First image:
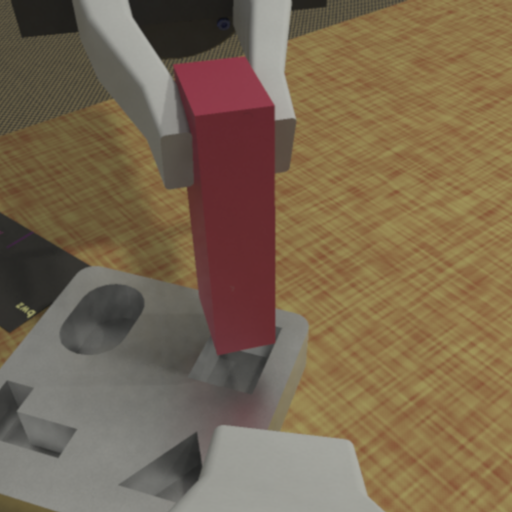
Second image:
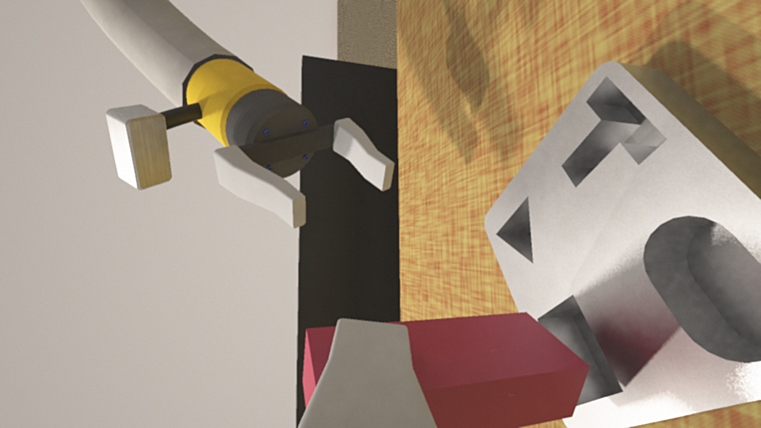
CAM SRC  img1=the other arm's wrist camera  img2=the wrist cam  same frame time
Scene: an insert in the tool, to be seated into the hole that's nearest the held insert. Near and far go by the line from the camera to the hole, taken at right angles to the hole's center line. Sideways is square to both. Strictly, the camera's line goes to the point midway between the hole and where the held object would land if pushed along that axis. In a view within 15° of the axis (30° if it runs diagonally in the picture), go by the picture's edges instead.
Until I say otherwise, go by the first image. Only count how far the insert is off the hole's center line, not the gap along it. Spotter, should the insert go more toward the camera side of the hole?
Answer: Yes

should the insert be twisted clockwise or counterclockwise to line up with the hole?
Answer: clockwise

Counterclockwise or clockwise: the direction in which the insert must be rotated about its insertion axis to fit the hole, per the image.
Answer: clockwise

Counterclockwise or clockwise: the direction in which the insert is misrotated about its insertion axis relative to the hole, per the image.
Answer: counterclockwise
